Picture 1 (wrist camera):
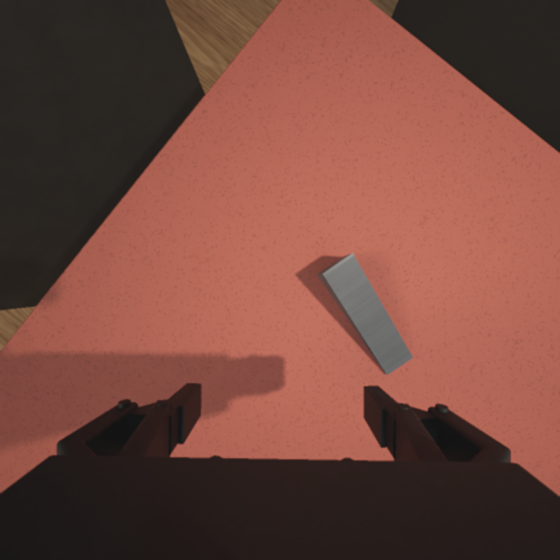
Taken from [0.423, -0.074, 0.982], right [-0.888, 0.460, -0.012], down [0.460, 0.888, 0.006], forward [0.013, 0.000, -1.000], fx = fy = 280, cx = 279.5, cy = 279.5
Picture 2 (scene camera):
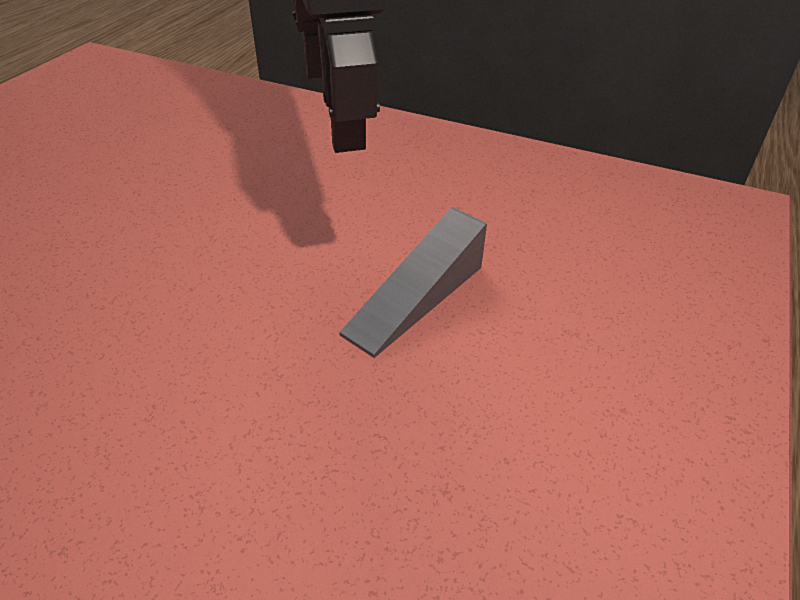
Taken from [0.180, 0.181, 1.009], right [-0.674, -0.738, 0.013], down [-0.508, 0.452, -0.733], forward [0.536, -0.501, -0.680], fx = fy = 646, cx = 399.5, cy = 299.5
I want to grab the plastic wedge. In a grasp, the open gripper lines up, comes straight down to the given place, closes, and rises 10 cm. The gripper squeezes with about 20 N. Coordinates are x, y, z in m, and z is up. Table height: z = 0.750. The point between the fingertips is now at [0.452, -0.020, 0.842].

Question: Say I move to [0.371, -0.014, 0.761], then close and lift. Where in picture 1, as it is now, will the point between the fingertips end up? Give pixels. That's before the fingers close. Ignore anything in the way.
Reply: [377, 315]

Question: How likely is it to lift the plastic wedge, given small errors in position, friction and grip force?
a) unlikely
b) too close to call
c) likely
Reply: b
